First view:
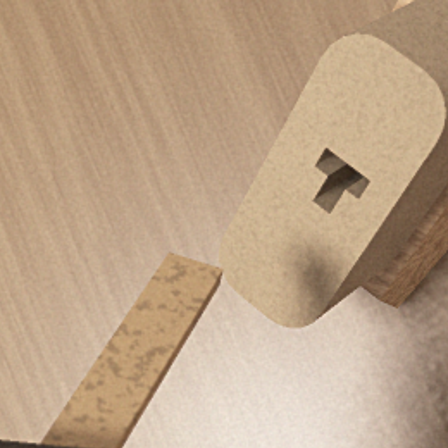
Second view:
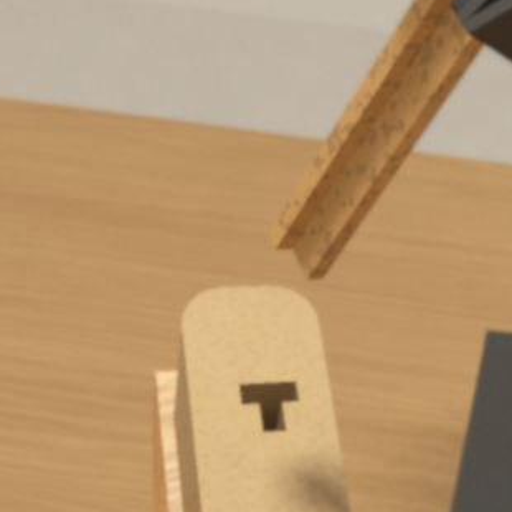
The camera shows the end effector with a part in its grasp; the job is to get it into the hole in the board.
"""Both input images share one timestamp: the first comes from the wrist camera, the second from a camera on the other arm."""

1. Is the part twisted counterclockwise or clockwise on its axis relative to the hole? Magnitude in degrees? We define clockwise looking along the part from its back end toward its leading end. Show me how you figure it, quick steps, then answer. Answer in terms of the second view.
Across its leading end, its midline runs from (292, 233) to (313, 281)
Matched to the hole, that would run from (298, 234) to (306, 281)
So it's rolled about 14° counterclockwise
Final answer: Counterclockwise, 14 degrees
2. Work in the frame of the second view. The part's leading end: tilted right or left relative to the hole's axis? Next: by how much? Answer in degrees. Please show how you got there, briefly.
Leading end at (302, 257)
30 mm back along its center line: (393, 120)
If it were straight, that would be at (331, 114)
The difference has a component of 62.8 px right
At about 7.87 px/mm, that's 62.8 / 7.87 = 8.0 mm
Its back end leans asin(8.0 / 30) = 15° that way, so its leading end points left
Final answer: Left, 15 degrees
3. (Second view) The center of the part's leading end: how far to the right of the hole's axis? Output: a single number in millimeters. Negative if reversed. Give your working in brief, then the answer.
Leading end at (302, 257), hole at (271, 406)
Gap along the axis ≈ 42.7 mm
Pushed straight in, it lands at (271, 411)
Its miss has a component of 1.7 px right
Scale that way ≈ 6.03 px/mm
Offset = 1.7 / 6.03 = 0.3 mm
Final answer: 0.3
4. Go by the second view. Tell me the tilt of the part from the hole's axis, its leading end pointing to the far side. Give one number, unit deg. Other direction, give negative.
-5
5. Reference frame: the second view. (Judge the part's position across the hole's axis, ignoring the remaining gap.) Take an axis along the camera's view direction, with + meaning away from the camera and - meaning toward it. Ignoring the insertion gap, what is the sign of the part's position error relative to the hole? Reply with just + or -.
-
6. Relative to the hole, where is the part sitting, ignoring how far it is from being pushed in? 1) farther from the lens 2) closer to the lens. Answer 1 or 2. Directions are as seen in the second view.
2
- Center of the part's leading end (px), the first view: (192, 282)
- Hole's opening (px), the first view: (334, 186)
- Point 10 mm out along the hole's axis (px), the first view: (304, 205)
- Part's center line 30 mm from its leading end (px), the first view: (118, 399)
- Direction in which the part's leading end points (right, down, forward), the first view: [0.42, -0.62, 0.66]
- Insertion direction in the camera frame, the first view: [0.65, -0.46, 0.61]
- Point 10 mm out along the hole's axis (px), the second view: (277, 374)
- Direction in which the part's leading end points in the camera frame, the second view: [-0.50, 0.56, 0.66]
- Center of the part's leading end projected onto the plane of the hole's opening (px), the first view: (331, 190)
